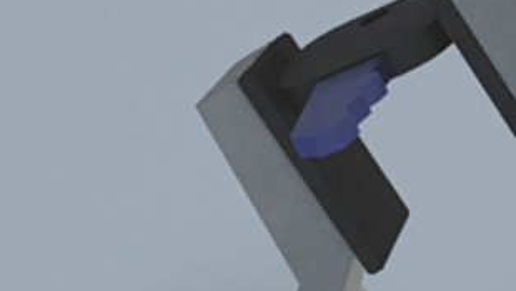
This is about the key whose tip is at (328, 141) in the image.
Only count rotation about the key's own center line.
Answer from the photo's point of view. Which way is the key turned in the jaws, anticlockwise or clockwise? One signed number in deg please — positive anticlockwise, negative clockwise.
-7.5
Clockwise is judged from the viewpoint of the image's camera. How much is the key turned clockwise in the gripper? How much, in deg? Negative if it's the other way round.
+7.5
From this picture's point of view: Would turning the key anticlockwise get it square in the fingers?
Yes
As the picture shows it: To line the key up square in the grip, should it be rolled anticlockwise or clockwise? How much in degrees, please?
7.5 degrees anticlockwise
